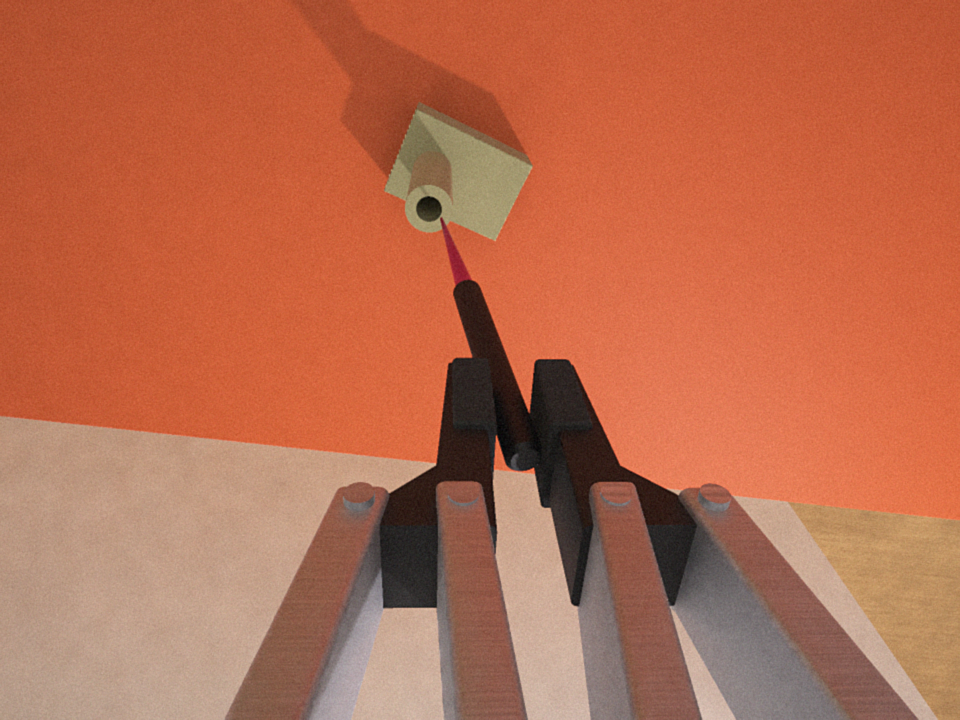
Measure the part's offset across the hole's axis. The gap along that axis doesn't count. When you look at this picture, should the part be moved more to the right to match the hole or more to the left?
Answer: left
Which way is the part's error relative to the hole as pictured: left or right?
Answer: Right
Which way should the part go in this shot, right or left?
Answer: It should go left.
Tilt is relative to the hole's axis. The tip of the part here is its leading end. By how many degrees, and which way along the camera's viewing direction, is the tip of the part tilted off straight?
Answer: 5.9° toward the camera
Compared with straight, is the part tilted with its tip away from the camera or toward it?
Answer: It's tilted with its tip toward the camera.
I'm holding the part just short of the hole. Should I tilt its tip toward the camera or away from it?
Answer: Away from the camera.
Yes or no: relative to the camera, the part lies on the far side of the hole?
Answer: Yes
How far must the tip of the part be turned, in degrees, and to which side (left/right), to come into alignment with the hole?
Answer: 8.8 degrees, right
